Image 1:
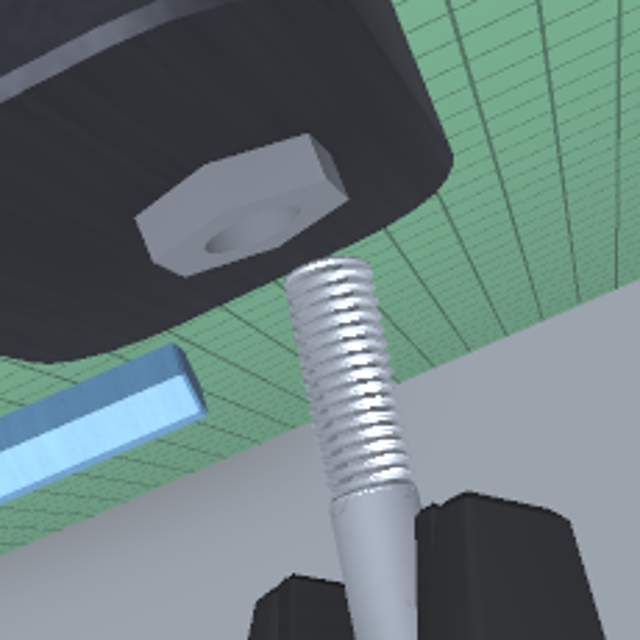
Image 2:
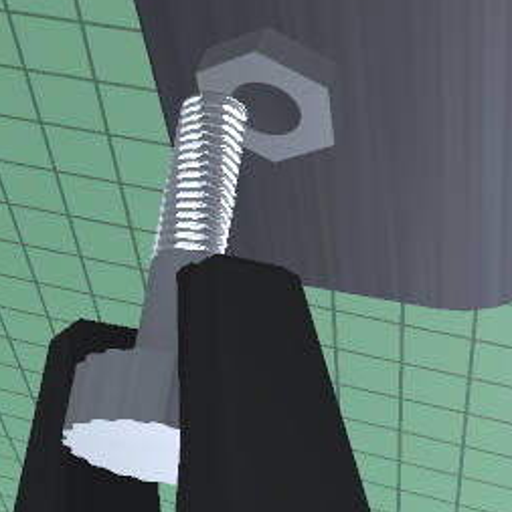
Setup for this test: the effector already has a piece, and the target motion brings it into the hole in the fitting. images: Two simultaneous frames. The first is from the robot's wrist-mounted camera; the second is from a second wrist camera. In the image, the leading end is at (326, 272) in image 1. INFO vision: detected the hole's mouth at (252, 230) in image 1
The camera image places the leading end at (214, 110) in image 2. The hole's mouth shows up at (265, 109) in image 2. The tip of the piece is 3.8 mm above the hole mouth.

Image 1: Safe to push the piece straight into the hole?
No. Swing the piece's tail end 10.0° right and 8.3° away from the camera, pivoting on its leading end. Shift the piece 3 mm left and 3 mm toward the camera. Then push it straight in.
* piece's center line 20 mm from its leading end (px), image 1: (387, 568)
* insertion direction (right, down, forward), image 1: [-0.37, -0.93, 0.01]
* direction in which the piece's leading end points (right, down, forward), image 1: [-0.19, -0.97, 0.13]
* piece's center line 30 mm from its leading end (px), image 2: (156, 432)
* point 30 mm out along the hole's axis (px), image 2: (146, 385)
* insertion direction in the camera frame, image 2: [0.37, -0.82, 0.44]
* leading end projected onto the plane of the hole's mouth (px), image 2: (228, 79)
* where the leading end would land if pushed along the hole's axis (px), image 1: (304, 219)
